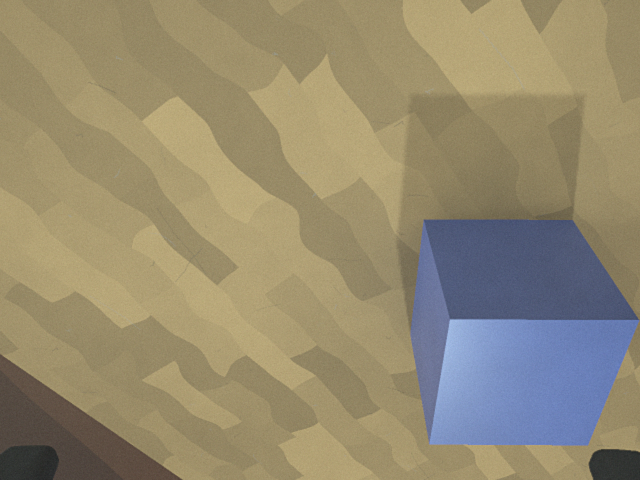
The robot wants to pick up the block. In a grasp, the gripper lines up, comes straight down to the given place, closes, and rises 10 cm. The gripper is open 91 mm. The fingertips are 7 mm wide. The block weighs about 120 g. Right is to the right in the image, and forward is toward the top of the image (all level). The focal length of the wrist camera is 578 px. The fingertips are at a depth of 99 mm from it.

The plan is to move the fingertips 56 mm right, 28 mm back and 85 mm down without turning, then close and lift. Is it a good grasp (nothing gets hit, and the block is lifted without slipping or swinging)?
Yes
